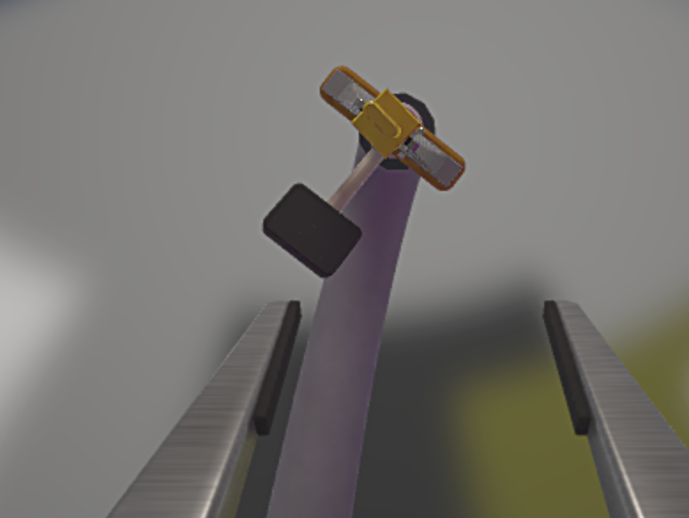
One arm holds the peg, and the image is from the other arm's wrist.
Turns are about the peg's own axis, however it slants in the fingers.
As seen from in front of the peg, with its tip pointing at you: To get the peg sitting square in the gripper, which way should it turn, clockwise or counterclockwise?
counterclockwise
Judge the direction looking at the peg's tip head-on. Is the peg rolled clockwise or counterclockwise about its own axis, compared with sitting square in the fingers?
clockwise
